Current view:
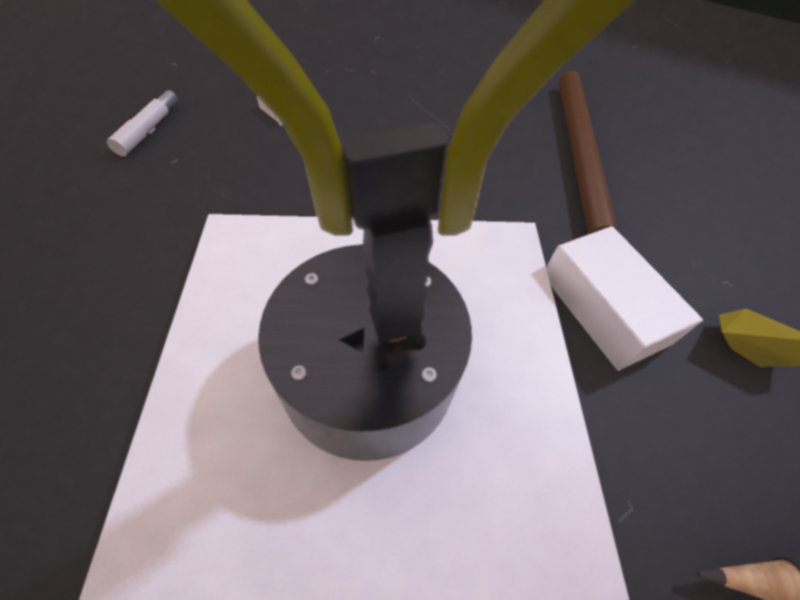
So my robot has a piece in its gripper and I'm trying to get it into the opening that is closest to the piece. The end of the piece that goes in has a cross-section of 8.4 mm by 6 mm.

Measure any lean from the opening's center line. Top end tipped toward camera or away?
toward
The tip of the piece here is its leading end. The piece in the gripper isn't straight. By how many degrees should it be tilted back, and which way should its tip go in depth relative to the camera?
3°, tip toward the camera
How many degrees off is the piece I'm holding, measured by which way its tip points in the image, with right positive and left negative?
2°
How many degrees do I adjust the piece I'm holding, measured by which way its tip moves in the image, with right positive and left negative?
-2°
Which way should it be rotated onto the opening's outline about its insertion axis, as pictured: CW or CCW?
CW
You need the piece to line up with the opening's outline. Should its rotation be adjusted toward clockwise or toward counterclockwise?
It should be adjusted toward clockwise.
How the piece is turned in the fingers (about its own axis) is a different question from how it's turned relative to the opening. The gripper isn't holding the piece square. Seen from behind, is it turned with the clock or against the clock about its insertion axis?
It's turned against the clock.
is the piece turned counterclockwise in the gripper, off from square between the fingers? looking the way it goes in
yes
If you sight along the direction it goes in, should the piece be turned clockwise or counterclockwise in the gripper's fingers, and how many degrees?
Clockwise, 16 degrees
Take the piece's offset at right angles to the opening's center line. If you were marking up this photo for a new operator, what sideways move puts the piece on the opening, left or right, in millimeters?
Right, 5.2 mm
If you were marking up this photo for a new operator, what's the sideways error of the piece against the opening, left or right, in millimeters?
Left, 5.2 mm
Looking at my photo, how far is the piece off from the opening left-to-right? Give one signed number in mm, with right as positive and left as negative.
-5.2 mm
